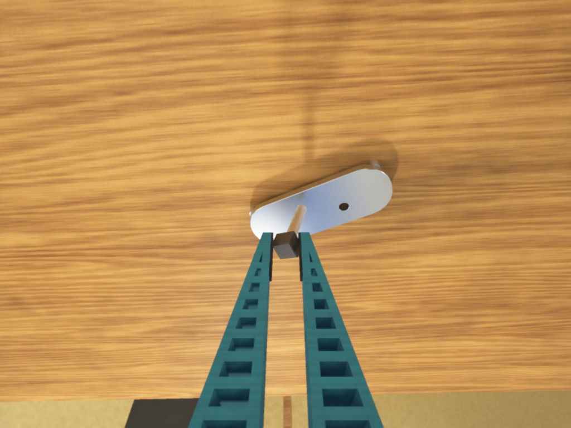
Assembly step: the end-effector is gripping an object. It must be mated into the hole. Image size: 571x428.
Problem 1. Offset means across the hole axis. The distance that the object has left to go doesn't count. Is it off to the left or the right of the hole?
left
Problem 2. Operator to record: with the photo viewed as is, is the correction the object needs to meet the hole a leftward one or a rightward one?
Rightward
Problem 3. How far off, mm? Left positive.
24 mm
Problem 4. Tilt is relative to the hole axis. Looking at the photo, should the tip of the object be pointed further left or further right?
It should be pointed further left.
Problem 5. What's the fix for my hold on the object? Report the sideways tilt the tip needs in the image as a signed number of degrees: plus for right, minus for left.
-16°
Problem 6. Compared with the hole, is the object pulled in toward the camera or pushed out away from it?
Pulled in
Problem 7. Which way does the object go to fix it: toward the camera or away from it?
Away from the camera, 9 mm.
